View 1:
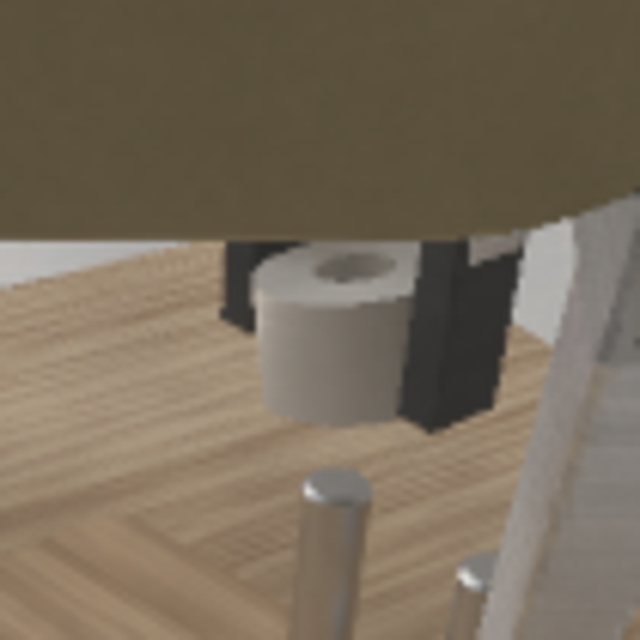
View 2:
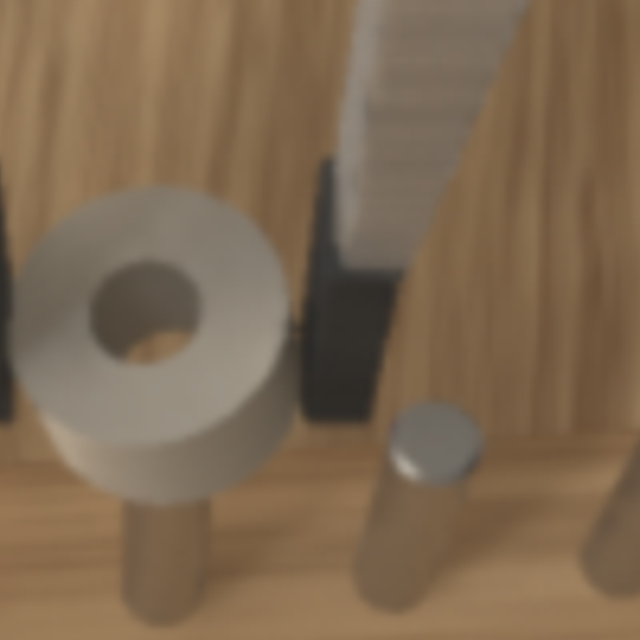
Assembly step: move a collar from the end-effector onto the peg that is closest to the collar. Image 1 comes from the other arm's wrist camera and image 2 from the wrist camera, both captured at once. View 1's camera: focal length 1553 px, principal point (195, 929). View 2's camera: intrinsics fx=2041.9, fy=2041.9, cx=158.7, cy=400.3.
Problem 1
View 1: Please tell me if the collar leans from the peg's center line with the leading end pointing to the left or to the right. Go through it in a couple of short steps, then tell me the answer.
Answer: Leading end at (359, 388)
10 mm back along its center line: (356, 315)
If it were straight, that would be at (368, 317)
The difference has a component of 12.2 px to the left
At about 7.54 px/mm, that's 12.2 / 7.54 = 1.6 mm
Its upper end leans asin(1.6 / 10) = 9° that way, so its leading end points to the right
So: right
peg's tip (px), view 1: (338, 482)
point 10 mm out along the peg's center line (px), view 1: (346, 418)
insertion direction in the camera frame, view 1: [-0.04, 0.68, 0.73]
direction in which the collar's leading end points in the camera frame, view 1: [0.11, 0.75, 0.65]
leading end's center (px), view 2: (172, 380)
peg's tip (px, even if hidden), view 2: (168, 454)
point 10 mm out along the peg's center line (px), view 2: (170, 414)
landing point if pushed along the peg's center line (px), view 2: (169, 438)
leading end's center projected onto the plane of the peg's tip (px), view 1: (348, 479)
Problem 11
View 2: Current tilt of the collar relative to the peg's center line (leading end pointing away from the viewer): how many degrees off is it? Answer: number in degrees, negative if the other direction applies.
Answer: 3
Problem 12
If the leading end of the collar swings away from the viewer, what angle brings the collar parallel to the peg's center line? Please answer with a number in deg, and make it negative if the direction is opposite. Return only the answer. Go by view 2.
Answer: -3
